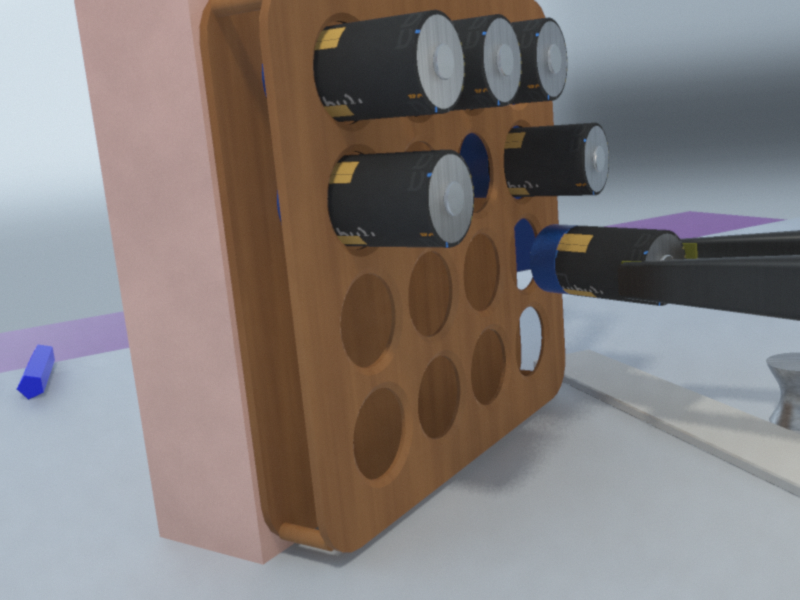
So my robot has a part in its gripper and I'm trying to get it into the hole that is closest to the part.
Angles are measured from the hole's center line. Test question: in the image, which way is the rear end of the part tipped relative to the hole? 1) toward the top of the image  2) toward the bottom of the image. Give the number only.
2
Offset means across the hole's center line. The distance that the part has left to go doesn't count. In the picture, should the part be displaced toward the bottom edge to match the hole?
No
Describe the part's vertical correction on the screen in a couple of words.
Move it up
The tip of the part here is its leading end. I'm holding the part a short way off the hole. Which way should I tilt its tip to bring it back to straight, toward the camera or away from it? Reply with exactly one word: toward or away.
toward
